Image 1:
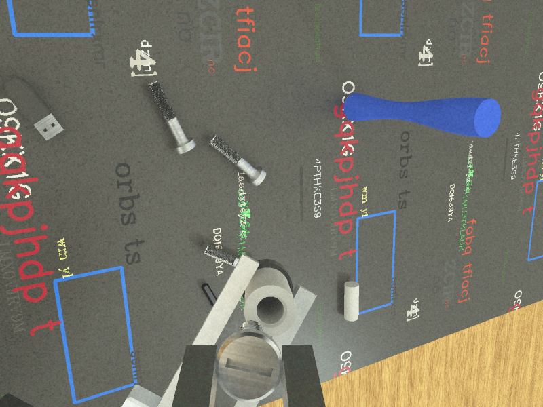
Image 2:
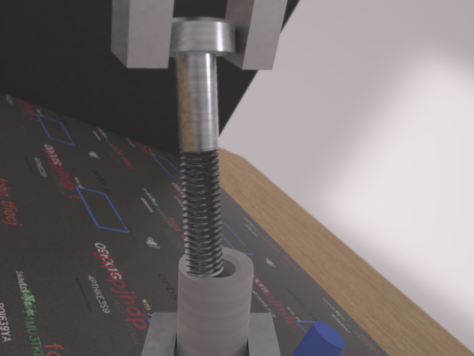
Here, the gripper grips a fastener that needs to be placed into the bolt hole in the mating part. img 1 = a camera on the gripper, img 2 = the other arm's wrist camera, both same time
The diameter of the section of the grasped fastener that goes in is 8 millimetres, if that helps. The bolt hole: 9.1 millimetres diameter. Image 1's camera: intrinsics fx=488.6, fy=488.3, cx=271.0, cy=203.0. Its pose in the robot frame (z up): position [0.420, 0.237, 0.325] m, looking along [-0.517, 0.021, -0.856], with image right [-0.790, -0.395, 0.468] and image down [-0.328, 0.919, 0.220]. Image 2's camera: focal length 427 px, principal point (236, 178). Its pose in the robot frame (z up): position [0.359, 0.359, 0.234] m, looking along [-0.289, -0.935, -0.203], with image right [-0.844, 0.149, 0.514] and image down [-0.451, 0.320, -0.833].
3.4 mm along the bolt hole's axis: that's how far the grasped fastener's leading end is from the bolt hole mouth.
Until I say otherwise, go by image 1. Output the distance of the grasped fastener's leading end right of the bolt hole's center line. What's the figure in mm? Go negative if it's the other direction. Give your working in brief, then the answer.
Leading end at (251, 332), bolt hole at (270, 311)
Gap along the axis ≈ 3.4 mm
Pushed straight in, it lands at (251, 329)
Its miss has a component of 20.5 px left
Scale that way ≈ 3.05 px/mm
Offset = 20.5 / 3.05 = 6.7 mm
Answer: -6.7
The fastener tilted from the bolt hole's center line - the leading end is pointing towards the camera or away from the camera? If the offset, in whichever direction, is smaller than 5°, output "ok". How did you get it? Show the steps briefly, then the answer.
If it were straight, the fastener would be seen about 18° from end-on
It's seen about 9° from end-on
Its back end leans 18 - 9 = 9° towards the camera, so its leading end points away from the camera
Answer: away
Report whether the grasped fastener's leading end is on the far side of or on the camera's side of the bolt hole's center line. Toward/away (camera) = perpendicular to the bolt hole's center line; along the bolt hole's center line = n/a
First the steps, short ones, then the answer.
Image 1: leading end at (251, 332), bolt hole at (270, 311)
Image 2: leading end at (204, 270), bolt hole at (216, 264)
Let g be the gap along the axis, d the offset away from image 1's camera, and s the offset to the right in image 1
s ≈ -6.7 mm
In image 1 it looks 5.7 mm out along the axis: 0.27 g + 0.96 d + 0.07 s = 5.7
In image 2 it looks -1.3 mm out along the axis: 0.86 g - 0.42 d + 0.29 s = -1.3
Solving: g = 3.4 mm, d = 5.5 mm
Answer: far side
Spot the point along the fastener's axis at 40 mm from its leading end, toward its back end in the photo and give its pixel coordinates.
(249, 359)
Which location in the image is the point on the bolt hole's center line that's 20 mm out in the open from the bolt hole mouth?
(273, 330)
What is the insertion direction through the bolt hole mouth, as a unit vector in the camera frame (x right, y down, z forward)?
[-0.04, -0.05, 1.00]
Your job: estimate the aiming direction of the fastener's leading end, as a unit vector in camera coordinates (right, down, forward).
[-0.03, 0.10, 0.99]
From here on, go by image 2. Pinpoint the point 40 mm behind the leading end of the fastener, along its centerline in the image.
(195, 72)
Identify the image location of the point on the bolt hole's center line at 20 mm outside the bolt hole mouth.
(221, 182)
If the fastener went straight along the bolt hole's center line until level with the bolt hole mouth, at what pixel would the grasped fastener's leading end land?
(204, 284)
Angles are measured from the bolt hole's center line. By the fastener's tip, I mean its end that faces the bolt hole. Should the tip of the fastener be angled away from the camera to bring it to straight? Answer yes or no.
yes
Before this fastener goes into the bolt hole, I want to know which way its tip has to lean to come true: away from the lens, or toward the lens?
Away from the lens
